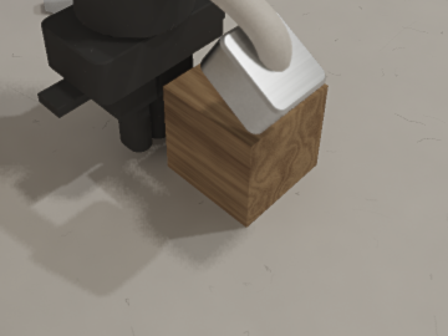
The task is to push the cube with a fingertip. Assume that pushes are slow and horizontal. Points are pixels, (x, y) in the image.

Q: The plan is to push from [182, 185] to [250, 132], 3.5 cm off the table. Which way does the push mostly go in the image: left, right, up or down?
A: right

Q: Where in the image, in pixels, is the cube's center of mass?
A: [244, 127]

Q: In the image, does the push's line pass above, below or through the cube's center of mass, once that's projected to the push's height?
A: Below it

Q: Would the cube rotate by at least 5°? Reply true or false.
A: true
